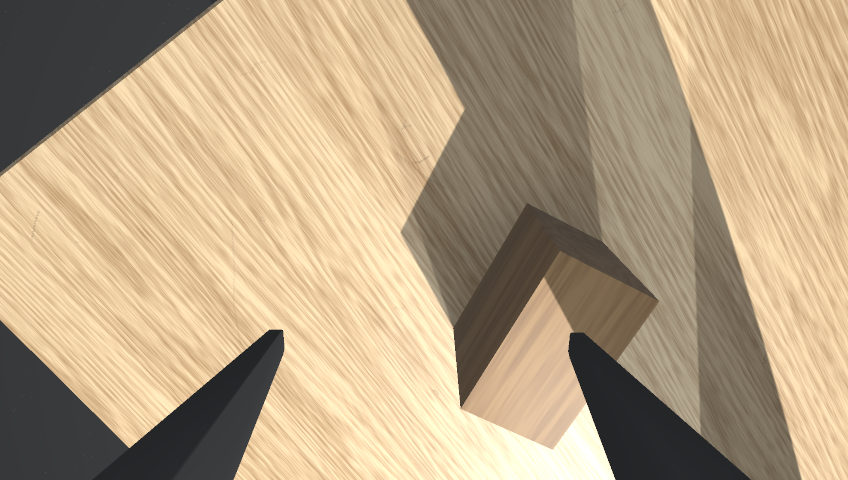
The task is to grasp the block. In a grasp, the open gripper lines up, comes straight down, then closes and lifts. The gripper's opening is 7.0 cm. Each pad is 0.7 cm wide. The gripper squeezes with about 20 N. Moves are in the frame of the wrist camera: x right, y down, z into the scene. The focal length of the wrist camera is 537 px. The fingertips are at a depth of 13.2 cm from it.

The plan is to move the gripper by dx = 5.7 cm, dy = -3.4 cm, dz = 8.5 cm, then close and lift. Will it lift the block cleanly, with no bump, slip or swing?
No

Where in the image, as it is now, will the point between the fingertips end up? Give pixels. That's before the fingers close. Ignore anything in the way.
(566, 217)

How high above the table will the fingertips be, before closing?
3.8 cm
